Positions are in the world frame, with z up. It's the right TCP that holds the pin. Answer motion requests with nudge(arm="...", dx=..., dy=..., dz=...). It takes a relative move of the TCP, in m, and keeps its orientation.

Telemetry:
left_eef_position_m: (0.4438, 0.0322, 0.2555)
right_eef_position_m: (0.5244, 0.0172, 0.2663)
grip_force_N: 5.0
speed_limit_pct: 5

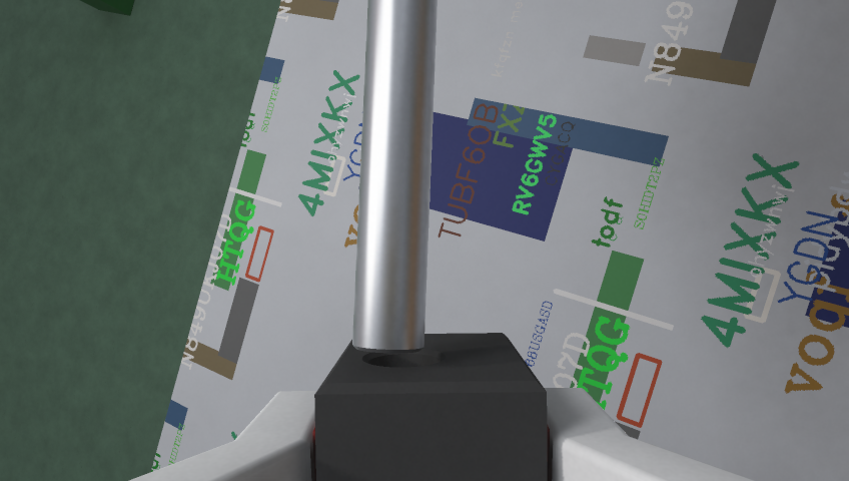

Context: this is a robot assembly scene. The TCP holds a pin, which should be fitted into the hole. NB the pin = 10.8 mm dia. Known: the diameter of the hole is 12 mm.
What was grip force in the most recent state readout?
5.0 N
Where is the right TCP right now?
(0.5244, 0.0172, 0.2663)
